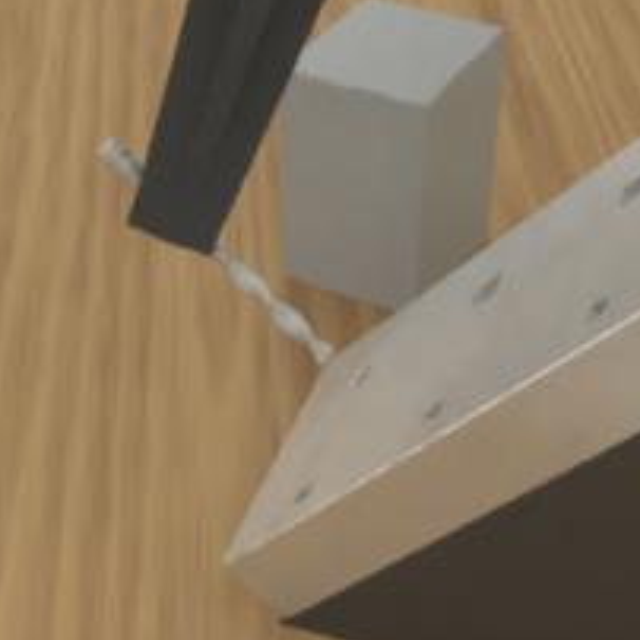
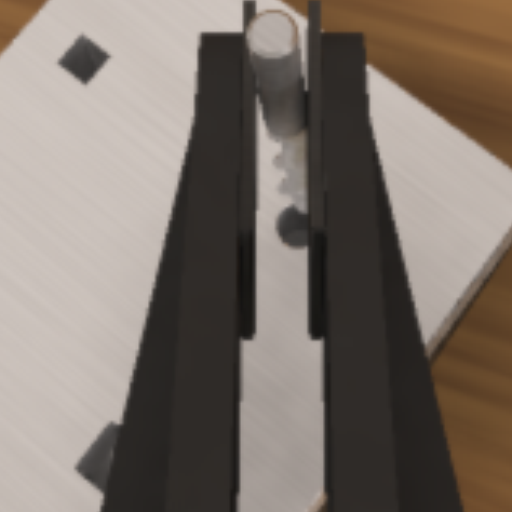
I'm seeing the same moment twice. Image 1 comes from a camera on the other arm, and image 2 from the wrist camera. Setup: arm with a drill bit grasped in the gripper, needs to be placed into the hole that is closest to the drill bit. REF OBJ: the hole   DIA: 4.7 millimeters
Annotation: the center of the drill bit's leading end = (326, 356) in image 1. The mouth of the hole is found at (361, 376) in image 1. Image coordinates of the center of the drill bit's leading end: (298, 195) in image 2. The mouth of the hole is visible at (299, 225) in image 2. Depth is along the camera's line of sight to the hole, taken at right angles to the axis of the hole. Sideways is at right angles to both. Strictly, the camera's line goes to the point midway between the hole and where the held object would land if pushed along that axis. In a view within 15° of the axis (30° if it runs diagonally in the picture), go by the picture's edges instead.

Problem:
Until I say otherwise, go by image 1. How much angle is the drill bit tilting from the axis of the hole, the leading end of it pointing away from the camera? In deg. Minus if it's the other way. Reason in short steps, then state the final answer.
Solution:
If it were straight, the drill bit would be seen about 77° from end-on
It's seen about 75° from end-on
Its back end leans 77 - 75 = 2° nearer to the camera, so its leading end points further from the camera
So: 2
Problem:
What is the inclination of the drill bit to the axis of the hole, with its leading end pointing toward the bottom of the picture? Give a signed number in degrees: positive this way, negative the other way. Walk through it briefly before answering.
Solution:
Leading end at (326, 356)
50 mm back along its center line: (107, 149)
If it were straight, that would be at (107, 148)
The difference has a component of 0.5 px toward the bottom of the picture
At about 6.28 px/mm, that's 0.5 / 6.28 = 0.1 mm
Its back end leans asin(0.1 / 50) = 0° that way
So: 0
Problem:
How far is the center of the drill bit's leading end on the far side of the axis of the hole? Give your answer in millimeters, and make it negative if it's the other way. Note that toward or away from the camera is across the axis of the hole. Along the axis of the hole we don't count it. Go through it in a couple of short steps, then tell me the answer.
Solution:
Image 1: leading end at (326, 356), hole at (361, 376)
Image 2: leading end at (298, 195), hole at (299, 225)
Let g be the gap along the axis, d the offset away from image 1's camera, and s the offset downward in image 1
s ≈ 1.5 mm
In image 1 it looks 6.7 mm out along the axis: 0.97 g + 0.26 d = 6.7
In image 2 it looks 0.1 mm across the axis (right is positive): 1.0 d + 0.01 s = 0.1
Solving: g = 6.9 mm, d = 0.1 mm
So: 0.1
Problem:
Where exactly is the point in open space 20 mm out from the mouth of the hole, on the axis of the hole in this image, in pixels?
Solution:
(278, 297)
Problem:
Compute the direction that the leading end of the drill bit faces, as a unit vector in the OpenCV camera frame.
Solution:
[0.72, 0.62, 0.30]
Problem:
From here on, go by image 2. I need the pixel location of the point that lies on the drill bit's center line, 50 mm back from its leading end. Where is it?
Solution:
(273, 35)
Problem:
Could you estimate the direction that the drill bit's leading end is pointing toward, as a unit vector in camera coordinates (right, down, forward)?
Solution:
[0.05, 0.42, 0.90]
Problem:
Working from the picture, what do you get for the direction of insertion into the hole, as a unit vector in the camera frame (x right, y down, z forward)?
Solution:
[0.02, 0.42, 0.91]
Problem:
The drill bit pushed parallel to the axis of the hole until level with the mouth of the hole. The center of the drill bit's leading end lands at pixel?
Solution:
(299, 211)
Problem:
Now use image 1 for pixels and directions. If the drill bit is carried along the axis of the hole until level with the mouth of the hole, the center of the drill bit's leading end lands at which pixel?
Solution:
(355, 383)
